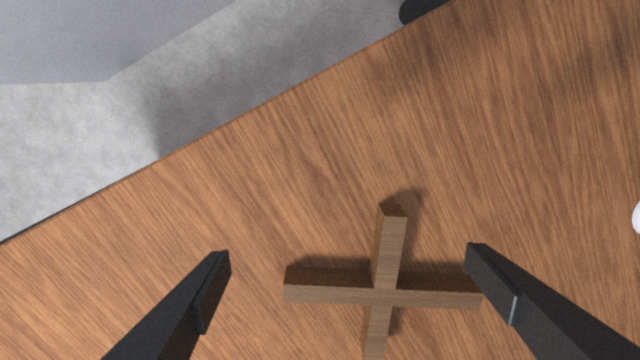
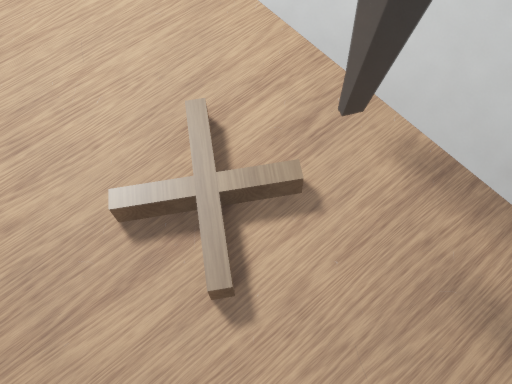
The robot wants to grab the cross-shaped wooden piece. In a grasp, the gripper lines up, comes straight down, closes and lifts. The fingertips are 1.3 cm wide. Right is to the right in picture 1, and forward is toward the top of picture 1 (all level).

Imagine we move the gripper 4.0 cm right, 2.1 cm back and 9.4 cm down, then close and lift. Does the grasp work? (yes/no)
yes

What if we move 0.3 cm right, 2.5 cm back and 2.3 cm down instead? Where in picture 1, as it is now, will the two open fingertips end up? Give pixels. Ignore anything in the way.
[252, 275] and [442, 269]

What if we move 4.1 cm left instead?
[139, 261] and [373, 254]

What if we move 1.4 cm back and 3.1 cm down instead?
[248, 250] and [434, 244]

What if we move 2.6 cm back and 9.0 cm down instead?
[267, 220] and [404, 216]
